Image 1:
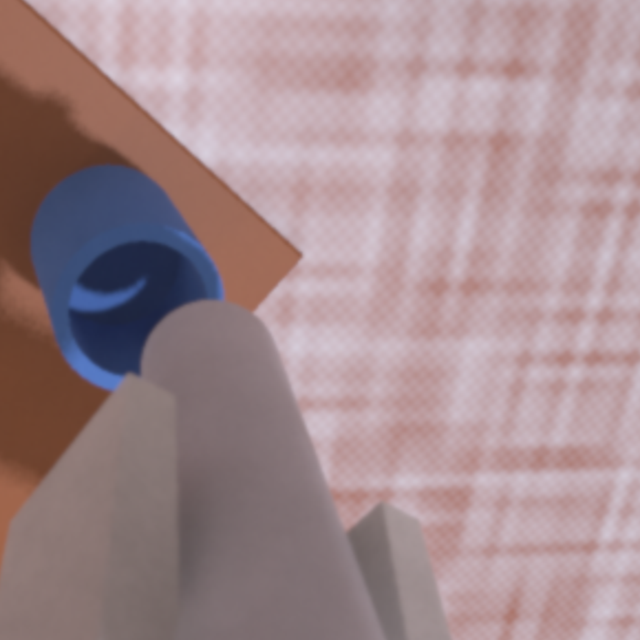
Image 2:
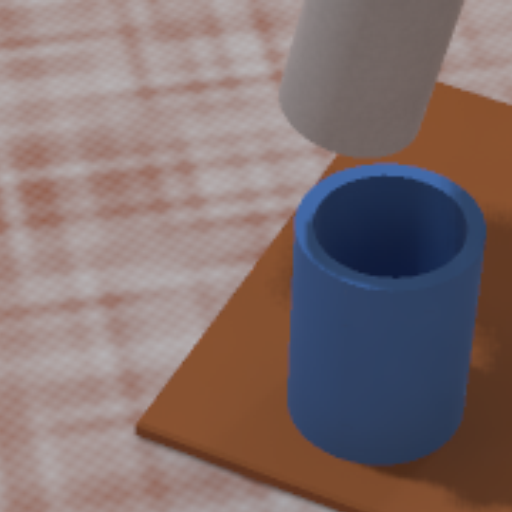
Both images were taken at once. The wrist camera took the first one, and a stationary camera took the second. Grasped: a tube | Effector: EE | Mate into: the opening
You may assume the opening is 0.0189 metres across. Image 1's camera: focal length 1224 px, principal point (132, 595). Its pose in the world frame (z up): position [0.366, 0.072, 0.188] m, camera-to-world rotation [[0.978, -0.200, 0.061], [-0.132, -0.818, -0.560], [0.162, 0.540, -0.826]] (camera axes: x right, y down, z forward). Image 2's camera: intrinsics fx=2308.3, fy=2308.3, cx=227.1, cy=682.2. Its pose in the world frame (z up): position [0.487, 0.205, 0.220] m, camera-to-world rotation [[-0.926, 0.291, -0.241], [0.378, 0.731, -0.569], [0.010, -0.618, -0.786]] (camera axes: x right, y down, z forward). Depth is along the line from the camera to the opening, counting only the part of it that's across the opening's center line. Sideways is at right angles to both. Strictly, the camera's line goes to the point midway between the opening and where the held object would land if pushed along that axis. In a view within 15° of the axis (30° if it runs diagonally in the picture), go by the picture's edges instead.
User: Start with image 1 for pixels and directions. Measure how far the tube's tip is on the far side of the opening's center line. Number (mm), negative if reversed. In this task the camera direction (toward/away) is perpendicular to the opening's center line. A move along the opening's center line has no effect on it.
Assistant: 3.6

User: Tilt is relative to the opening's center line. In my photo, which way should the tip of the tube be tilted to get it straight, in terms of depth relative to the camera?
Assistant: Toward the camera

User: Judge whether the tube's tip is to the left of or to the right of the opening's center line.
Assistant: right

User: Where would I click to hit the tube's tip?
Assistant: (210, 369)

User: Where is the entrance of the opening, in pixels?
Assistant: (138, 311)

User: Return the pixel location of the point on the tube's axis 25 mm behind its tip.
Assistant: (222, 438)

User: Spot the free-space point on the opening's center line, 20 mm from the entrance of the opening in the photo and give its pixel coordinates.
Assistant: (166, 369)

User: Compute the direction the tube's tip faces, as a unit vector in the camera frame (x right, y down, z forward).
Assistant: [0.00, -0.45, 0.89]

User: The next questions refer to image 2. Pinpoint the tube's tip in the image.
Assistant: (349, 106)

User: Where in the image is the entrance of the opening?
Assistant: (390, 225)

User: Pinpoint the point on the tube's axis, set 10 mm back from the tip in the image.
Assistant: (371, 38)

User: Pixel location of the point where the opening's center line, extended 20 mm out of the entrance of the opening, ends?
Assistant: (401, 91)

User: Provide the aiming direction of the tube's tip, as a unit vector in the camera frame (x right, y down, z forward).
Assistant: [-0.20, 0.56, 0.81]

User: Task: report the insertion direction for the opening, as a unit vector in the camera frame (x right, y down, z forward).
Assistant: [-0.01, 0.62, 0.79]

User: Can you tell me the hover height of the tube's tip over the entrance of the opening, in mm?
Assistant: 18.1

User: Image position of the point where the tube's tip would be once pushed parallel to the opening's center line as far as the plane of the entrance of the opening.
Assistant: (342, 227)

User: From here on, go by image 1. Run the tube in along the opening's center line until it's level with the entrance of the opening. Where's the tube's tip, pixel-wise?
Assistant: (181, 317)
